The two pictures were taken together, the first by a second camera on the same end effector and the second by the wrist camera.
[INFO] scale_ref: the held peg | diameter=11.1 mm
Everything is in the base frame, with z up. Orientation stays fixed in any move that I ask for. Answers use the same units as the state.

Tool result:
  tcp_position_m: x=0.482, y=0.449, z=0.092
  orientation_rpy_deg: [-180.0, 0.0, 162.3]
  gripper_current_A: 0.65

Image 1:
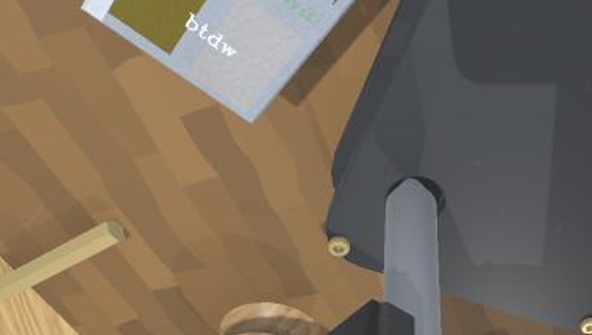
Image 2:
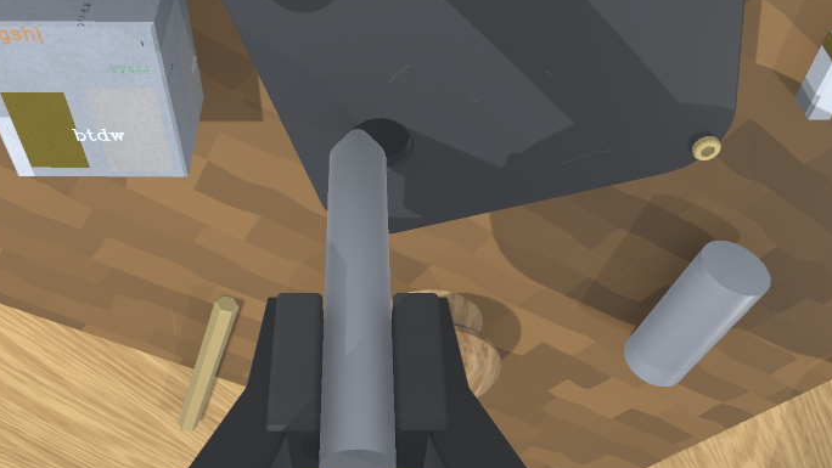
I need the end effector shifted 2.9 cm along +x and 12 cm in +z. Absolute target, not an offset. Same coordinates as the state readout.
x=0.511, y=0.449, z=0.212
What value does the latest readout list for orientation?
[-180.0, 0.0, 162.3]
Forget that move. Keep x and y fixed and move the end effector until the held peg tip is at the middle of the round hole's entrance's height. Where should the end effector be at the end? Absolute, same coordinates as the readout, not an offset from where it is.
x=0.482, y=0.449, z=0.090
